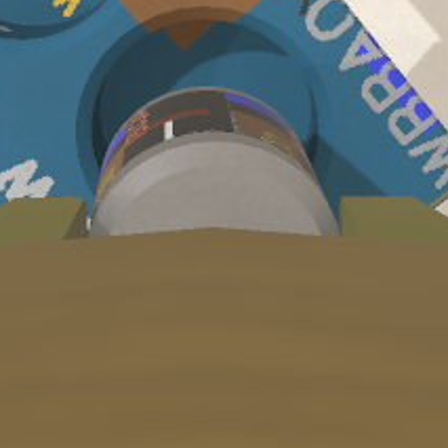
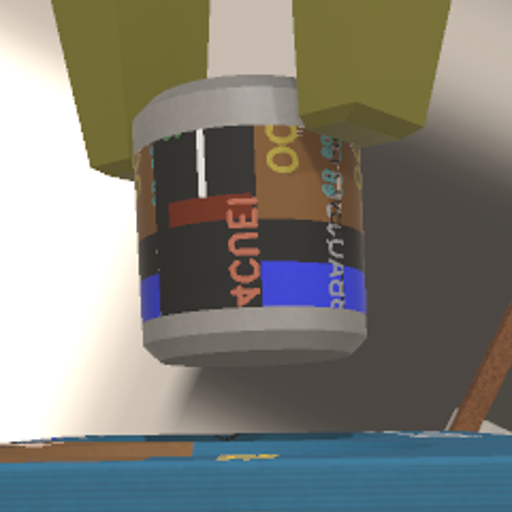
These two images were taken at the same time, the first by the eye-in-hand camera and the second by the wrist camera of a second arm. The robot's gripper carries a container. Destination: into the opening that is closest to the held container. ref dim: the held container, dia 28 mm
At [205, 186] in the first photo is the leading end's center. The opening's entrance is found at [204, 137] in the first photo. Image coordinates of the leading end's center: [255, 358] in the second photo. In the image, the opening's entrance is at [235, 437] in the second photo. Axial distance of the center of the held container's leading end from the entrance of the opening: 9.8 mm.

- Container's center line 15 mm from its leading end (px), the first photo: [209, 223]
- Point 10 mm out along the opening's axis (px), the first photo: [204, 157]
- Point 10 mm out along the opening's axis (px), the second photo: [234, 355]
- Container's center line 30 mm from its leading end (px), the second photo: [245, 114]
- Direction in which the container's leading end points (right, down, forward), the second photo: [0.04, 1.00, 0.06]
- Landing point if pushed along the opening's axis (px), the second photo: [257, 436]
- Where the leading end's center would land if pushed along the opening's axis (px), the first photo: [205, 165]
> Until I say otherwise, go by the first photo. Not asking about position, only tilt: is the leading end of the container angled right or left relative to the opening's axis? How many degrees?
Left, 2°
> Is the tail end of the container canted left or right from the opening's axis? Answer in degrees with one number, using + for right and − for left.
2
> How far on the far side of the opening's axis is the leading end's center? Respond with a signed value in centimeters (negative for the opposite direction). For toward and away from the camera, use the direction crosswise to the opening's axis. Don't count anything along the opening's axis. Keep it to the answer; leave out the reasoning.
0.41
